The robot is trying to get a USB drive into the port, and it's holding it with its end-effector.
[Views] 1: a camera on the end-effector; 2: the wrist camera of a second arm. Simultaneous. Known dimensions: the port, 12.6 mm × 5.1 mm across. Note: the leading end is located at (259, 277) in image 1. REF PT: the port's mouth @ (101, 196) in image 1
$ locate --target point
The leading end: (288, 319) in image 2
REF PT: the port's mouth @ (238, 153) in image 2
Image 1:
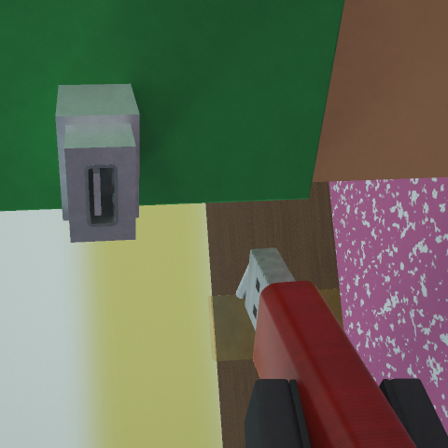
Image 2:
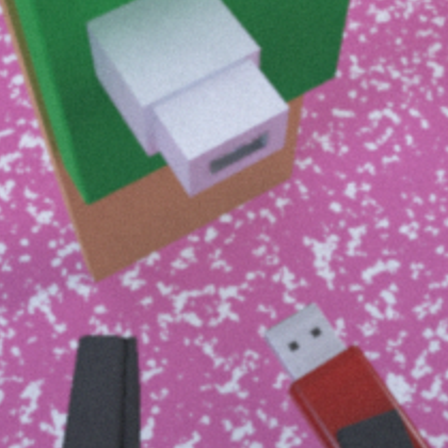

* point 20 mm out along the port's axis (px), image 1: (106, 249)
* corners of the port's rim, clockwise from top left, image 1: (87, 168), (114, 167), (115, 222), (90, 224)
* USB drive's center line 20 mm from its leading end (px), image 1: (300, 360)
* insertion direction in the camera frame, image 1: [-0.10, -0.50, 0.86]
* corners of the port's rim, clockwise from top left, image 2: (209, 161), (268, 131), (266, 145), (209, 175)
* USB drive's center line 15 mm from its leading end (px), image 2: (329, 380)
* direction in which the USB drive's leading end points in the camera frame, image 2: [-0.49, -0.71, 0.50]
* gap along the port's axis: 26 mm
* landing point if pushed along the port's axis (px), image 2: (222, 222)
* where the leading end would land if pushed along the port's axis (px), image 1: (225, 206)
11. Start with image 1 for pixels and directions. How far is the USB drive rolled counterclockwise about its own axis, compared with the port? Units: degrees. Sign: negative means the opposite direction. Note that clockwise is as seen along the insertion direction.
1
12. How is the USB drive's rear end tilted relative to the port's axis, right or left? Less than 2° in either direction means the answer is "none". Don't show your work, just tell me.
none
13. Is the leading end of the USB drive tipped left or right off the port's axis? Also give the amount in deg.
0°
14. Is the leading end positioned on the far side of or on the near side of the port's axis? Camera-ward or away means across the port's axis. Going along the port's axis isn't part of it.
far side
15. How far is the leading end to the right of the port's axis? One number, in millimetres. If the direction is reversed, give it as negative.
24
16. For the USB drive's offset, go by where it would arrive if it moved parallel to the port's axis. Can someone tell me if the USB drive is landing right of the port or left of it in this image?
It's landing right of it.
